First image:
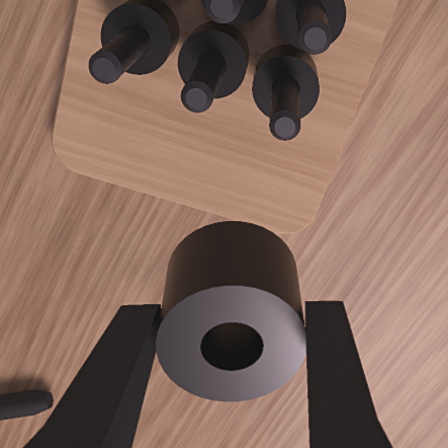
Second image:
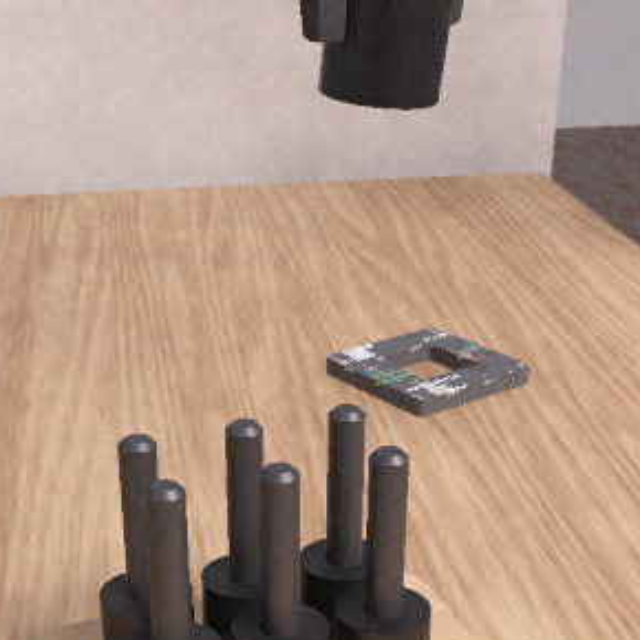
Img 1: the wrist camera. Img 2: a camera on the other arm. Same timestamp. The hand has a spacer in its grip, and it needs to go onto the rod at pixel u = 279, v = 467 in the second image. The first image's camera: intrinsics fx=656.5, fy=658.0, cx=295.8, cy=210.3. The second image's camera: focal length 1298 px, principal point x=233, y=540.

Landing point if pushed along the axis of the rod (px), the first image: x=254, y=135
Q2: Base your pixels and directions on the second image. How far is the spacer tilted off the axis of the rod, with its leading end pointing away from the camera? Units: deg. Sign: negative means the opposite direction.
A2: 1
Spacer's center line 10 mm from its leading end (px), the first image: x=232, y=314
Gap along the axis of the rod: 70.7 mm
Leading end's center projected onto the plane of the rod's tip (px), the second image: x=366, y=465
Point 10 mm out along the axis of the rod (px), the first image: x=190, y=109
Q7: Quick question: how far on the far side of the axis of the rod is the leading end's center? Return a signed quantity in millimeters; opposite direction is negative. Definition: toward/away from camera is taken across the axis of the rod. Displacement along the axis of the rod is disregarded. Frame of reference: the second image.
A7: 1.5
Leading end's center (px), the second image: x=377, y=96
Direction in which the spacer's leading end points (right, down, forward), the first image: [-0.08, -0.49, 0.87]
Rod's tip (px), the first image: x=196, y=98
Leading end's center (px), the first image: x=232, y=275
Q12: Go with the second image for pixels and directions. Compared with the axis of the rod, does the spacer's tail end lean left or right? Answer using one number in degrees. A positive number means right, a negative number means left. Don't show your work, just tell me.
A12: 6
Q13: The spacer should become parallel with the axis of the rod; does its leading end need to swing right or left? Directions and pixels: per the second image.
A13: Right
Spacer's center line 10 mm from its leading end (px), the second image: x=385, y=35
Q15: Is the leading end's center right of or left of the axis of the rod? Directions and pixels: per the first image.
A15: Right
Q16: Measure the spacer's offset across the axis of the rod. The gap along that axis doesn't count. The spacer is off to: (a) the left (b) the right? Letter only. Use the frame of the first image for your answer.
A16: b
